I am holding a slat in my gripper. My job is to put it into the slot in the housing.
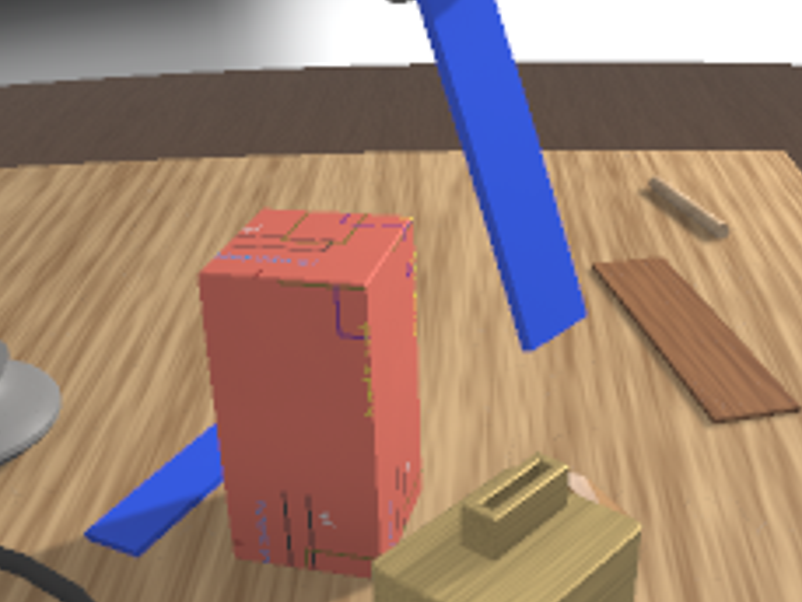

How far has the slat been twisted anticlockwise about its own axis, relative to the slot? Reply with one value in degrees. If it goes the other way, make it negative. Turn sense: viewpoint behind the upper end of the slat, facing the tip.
0

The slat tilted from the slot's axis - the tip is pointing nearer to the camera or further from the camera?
Nearer

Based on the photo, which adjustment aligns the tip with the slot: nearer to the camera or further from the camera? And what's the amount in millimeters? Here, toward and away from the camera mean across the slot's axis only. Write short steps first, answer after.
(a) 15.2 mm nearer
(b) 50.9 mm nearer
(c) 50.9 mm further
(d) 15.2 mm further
Tip at (555, 333), slot at (516, 483)
Gap along the axis ≈ 27.5 mm
Pushed straight in, it lands at (552, 445)
Its miss has a component of 38.9 px further from the camera
Scale that way ≈ 2.56 px/mm
Offset = 38.9 / 2.56 = 15.2 mm
So: a

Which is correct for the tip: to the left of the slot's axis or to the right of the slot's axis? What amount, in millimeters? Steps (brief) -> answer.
Tip at (555, 333), slot at (516, 483)
Gap along the axis ≈ 27.5 mm
Pushed straight in, it lands at (552, 445)
Its miss has a component of 34.0 px to the right
Scale that way ≈ 4.66 px/mm
Offset = 34.0 / 4.66 = 7.3 mm
So: 7.3 mm right

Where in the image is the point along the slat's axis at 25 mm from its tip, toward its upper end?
(523, 219)

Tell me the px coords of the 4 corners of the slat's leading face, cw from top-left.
(522, 352), (577, 316), (587, 316), (532, 352)

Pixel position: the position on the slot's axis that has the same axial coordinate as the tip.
(519, 368)

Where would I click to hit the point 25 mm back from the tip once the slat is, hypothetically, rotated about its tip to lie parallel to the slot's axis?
(558, 221)

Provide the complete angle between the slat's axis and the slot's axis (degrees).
20
